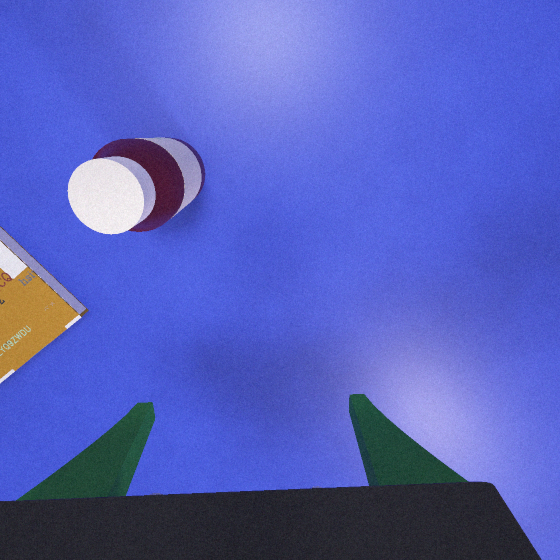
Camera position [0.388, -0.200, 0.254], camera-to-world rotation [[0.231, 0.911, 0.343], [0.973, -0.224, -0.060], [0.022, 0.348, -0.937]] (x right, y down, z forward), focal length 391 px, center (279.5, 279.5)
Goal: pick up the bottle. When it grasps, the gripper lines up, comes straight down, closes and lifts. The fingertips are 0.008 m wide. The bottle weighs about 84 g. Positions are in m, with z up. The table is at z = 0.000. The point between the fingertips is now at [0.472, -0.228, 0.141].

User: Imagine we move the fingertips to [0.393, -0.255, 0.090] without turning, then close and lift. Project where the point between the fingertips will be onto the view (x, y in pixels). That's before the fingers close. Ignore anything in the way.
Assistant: [143, 181]

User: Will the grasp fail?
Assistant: No
